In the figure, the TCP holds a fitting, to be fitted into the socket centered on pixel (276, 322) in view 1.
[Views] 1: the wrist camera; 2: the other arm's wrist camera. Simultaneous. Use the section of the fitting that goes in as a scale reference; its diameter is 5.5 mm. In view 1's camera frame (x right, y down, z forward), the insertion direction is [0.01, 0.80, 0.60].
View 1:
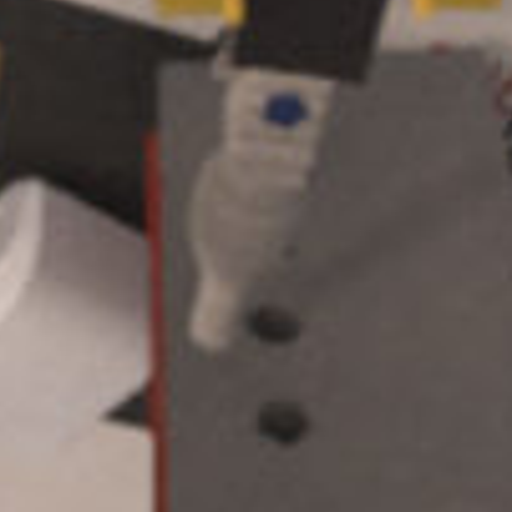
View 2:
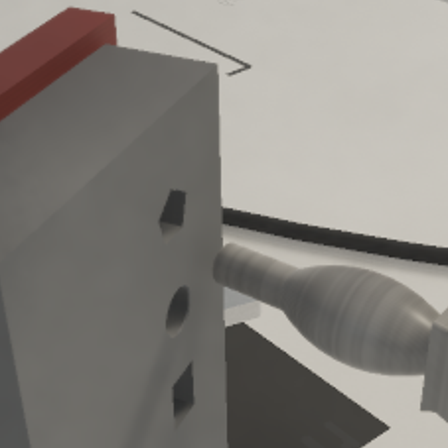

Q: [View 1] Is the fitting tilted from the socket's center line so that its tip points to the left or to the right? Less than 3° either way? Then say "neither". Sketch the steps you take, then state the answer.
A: Tip at [215, 333]
30 mm back along its center line: [266, 136]
If it were straight, that would be at [200, 132]
The difference has a component of 65.3 px to the right
At about 10.44 px/mm, that's 65.3 / 10.44 = 6.3 mm
Its tail end leans asin(6.3 / 30) = 12° that way, so its tip points to the left
Answer: left
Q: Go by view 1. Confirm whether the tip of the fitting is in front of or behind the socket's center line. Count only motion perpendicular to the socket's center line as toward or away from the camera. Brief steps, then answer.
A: View 1: tip at [215, 333], socket at [276, 322]
View 2: tip at [225, 262], socket at [178, 311]
Let g be the gap along the axis, d the offset away from view 1's camera, and s the offset to the right in view 1
s ≈ -6.8 mm
In view 1 it looks -1.0 mm out along the axis: 0.65 g + 0.76 d + 0.02 s = -1.0
In view 2 it looks 3.9 mm out along the axis: 0.92 g + 0.25 d - 0.29 s = 3.9
Solving: g = 3.1 mm, d = -3.8 mm
Answer: in front
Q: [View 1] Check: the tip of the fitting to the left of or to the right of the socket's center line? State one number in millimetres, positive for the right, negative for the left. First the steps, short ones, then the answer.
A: Tip at [215, 333], socket at [276, 322]
Gap along the axis ≈ 3.1 mm
Pushed straight in, it lands at [216, 351]
Its miss has a component of 61.4 px to the left
Scale that way ≈ 9.0 px/mm
Offset = 61.4 / 9.0 = 6.8 mm
Answer: -6.8
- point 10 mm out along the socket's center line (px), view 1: [274, 262]
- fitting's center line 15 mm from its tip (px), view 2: [328, 304]
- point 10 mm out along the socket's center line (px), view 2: [253, 332]
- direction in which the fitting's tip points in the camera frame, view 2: [-0.79, -0.33, 0.52]
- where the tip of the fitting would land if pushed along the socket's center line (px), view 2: [202, 256]
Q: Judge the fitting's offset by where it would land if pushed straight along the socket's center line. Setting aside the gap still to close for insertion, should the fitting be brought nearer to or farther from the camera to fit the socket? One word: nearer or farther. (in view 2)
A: nearer
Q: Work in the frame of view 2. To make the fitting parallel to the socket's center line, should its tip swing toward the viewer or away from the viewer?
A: toward
